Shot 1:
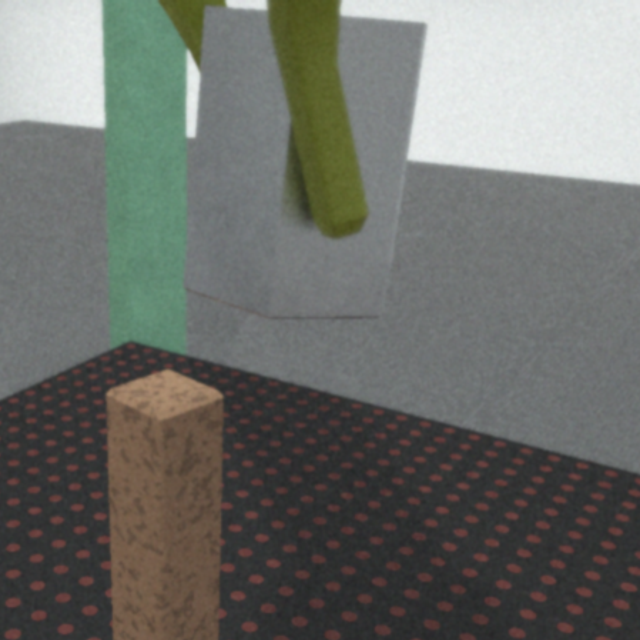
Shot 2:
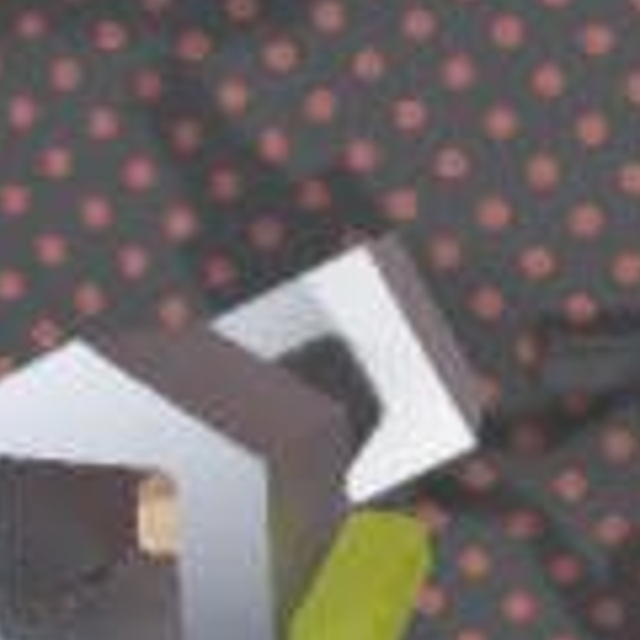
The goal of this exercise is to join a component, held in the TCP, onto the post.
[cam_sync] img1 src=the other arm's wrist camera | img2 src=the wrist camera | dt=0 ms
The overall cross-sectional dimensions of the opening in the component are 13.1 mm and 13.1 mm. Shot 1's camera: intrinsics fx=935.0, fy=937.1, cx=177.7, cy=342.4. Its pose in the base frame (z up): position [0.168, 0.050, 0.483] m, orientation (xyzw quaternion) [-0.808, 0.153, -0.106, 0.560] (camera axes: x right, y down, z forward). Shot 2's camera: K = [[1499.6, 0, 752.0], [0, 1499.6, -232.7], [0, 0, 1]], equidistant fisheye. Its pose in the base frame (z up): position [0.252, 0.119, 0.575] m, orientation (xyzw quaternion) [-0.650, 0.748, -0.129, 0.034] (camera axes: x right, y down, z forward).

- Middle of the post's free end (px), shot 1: x=164, y=389
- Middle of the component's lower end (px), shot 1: x=288, y=289
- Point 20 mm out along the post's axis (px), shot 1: x=164, y=256
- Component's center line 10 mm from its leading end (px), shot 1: x=297, y=214
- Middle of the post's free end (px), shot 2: x=148, y=572
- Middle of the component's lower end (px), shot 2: x=209, y=483
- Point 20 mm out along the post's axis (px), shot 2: x=89, y=633
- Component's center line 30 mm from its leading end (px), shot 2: x=102, y=546
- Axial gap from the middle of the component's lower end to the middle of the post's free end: 1.75 cm
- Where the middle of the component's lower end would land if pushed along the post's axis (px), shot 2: x=250, y=443
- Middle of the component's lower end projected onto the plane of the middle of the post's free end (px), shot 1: x=282, y=410

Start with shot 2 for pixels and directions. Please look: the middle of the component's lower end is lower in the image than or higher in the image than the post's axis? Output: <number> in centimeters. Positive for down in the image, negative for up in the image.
-1.45

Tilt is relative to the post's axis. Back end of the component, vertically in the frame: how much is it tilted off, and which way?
4°, up

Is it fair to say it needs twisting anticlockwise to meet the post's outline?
Yes

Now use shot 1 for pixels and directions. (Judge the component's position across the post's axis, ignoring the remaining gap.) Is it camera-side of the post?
Yes.

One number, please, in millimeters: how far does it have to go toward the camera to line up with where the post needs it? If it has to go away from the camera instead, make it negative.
-6.6 mm
